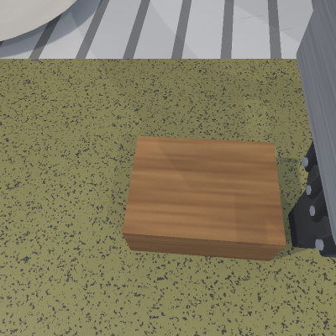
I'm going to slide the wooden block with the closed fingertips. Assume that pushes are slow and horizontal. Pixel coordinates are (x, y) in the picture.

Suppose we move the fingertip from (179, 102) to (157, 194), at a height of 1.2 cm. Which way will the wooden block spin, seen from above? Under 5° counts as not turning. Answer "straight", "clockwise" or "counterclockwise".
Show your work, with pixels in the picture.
In the picture, it goes mostly down.
The center of mass is at (201, 196).
The push's line passes left of the center of mass.
Pushing down, left of the center of mass, turns it counterclockwise.
Answer: counterclockwise
